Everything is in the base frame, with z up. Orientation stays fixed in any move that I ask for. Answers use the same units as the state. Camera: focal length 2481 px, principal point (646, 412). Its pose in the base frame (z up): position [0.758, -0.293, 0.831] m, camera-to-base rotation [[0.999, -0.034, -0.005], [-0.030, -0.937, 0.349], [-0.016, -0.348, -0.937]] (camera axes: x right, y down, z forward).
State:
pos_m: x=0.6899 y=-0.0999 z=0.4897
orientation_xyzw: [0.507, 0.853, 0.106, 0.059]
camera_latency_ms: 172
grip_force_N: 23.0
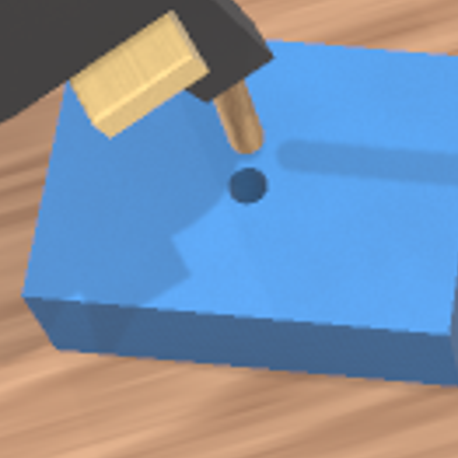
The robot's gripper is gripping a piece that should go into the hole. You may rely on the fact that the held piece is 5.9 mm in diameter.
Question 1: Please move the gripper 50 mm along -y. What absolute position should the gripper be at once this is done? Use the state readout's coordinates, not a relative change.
x=0.6899 y=-0.1499 z=0.4897
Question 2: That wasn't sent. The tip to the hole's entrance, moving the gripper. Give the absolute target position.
x=0.6894 y=-0.1064 z=0.4850
